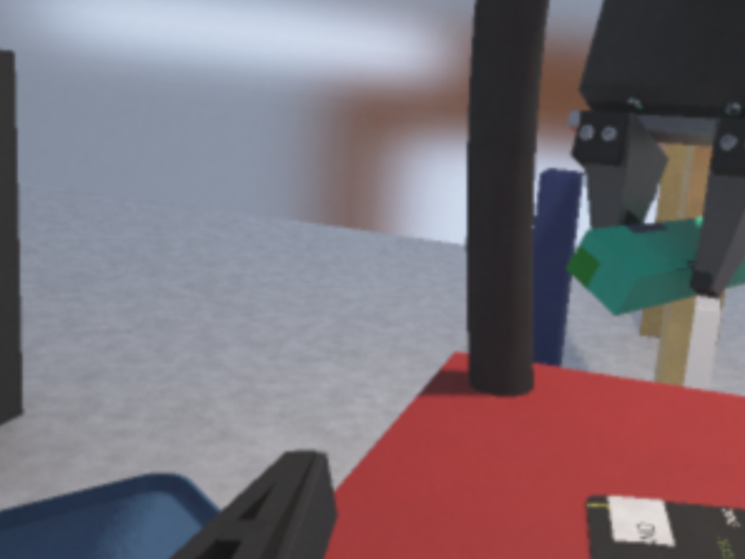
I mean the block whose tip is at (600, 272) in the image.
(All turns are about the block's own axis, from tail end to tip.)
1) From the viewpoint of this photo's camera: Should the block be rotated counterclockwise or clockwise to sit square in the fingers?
Counterclockwise

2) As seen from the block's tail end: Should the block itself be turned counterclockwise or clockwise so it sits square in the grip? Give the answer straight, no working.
Clockwise

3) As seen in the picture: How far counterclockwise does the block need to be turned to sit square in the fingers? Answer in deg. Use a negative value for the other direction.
29

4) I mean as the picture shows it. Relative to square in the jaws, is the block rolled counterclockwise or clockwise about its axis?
Clockwise
